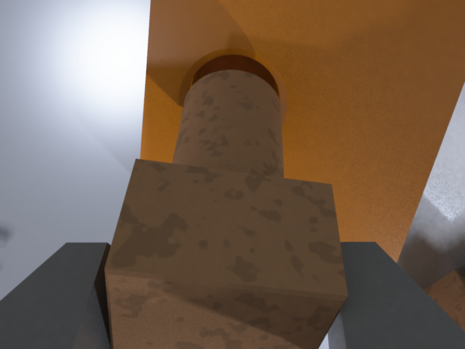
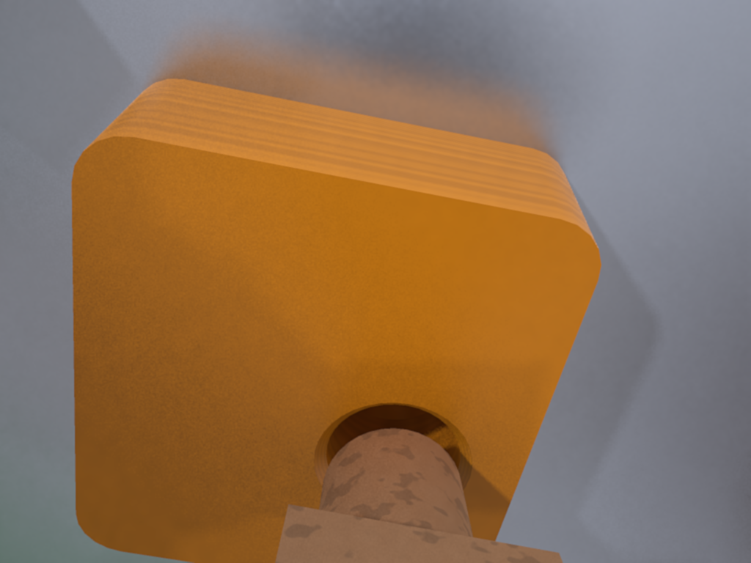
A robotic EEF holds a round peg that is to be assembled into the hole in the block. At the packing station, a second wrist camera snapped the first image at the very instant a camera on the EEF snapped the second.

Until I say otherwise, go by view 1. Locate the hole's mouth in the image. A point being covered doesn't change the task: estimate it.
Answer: (233, 103)

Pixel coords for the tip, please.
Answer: (232, 112)

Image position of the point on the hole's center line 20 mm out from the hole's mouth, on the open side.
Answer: (230, 131)

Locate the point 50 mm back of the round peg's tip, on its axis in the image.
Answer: (218, 288)

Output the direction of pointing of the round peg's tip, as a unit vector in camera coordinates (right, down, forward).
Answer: [0.04, -0.70, 0.72]

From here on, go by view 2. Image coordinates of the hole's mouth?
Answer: (392, 464)

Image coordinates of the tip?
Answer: (392, 493)

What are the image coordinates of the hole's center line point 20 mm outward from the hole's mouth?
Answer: (390, 555)

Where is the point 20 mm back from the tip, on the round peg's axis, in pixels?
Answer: (394, 560)

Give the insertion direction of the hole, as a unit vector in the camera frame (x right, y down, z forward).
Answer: [0.03, -0.51, 0.86]

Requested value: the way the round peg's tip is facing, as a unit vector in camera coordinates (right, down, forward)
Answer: [0.00, -0.23, 0.97]

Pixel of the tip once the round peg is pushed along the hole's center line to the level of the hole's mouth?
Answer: (392, 464)

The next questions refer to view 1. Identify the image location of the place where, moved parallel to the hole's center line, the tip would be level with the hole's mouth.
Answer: (233, 103)

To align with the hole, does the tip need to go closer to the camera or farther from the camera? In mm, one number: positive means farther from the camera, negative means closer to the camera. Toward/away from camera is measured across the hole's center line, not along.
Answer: 0

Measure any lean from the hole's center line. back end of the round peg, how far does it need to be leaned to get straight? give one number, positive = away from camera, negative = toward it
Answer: -17°

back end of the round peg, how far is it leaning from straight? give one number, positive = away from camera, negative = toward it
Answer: +17°
